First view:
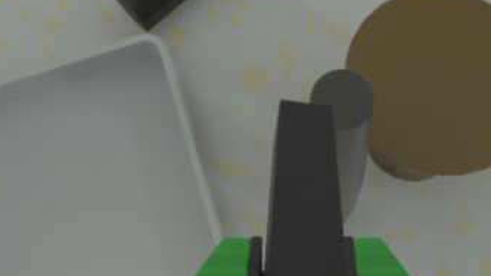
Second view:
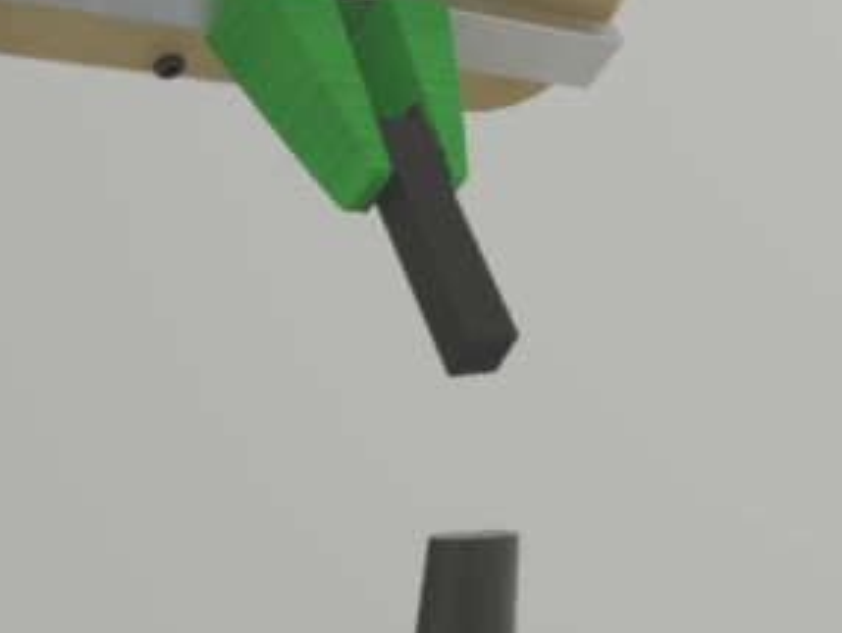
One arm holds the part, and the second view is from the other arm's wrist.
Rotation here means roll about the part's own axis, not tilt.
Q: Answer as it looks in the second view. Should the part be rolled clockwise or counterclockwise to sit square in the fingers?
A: Clockwise
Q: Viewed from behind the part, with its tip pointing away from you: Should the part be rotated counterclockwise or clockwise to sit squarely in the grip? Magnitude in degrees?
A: Counterclockwise, 8 deg
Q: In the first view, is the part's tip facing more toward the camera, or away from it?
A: Away
